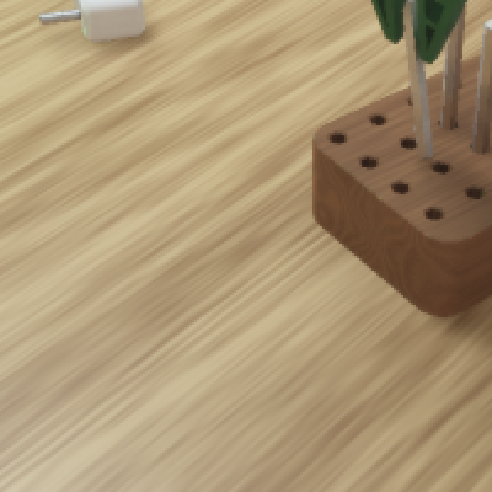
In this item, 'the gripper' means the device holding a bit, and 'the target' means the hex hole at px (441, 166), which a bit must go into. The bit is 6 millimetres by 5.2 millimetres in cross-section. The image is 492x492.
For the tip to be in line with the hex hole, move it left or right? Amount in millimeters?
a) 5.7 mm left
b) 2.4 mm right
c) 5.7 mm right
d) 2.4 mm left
c
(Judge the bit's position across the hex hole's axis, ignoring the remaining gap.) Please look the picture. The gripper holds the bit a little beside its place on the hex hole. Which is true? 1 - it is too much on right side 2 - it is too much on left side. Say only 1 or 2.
2
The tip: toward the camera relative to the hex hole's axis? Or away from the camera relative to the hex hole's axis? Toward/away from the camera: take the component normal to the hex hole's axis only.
Away
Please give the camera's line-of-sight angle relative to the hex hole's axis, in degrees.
52
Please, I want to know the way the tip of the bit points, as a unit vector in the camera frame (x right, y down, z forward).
[0.07, 0.86, 0.50]
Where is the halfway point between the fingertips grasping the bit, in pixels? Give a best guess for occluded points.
[411, 48]
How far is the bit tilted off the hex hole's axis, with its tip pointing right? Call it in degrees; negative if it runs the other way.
9
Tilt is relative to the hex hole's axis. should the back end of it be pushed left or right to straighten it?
right
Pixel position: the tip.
[425, 156]
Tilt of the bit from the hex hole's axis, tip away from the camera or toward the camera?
Toward
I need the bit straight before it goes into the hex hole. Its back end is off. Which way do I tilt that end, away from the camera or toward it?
Toward the camera.
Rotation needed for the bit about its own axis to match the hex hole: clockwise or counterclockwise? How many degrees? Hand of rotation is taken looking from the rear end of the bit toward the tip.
Unclear from this view: somewhere between 23 degrees clockwise and 29 degrees counterclockwise. A closer look or another angle would help.
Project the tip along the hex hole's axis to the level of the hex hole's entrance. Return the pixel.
[425, 160]
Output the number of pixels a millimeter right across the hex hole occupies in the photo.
2.9
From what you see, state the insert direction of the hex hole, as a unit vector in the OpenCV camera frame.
[-0.08, 0.76, 0.64]
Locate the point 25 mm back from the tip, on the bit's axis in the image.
[418, 90]
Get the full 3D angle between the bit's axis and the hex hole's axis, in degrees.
14
